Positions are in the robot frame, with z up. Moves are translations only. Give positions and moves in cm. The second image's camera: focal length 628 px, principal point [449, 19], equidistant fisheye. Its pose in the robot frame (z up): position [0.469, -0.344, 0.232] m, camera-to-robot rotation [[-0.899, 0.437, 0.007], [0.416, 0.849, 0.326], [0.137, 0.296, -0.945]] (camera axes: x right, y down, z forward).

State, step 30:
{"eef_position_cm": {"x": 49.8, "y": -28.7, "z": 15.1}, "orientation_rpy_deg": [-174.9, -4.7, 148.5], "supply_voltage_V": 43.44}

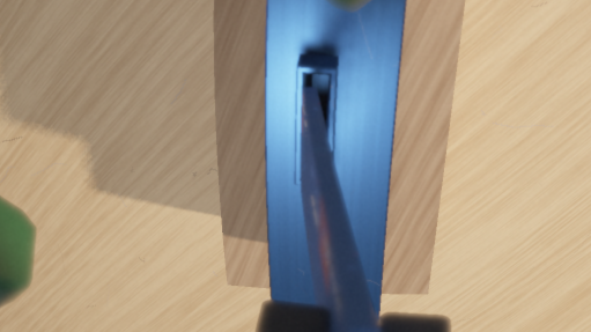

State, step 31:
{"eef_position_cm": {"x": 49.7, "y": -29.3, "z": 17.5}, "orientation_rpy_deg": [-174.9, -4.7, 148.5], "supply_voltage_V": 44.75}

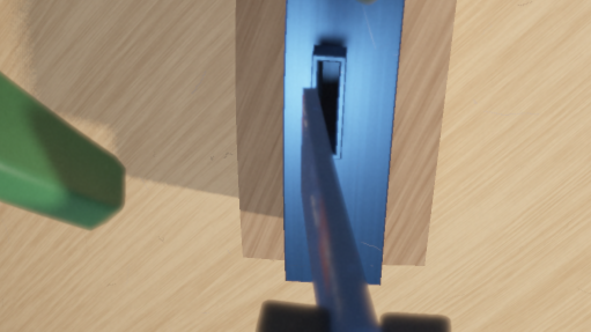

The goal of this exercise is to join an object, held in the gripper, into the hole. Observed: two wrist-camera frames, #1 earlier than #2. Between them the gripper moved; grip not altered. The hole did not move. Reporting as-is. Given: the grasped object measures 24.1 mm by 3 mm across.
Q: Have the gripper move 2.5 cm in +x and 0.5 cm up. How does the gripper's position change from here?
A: {"x": 2.5, "y": 0.0, "z": 0.5}
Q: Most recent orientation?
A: [-174.9, -4.7, 148.5]
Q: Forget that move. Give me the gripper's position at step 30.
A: {"x": 49.8, "y": -28.7, "z": 15.1}
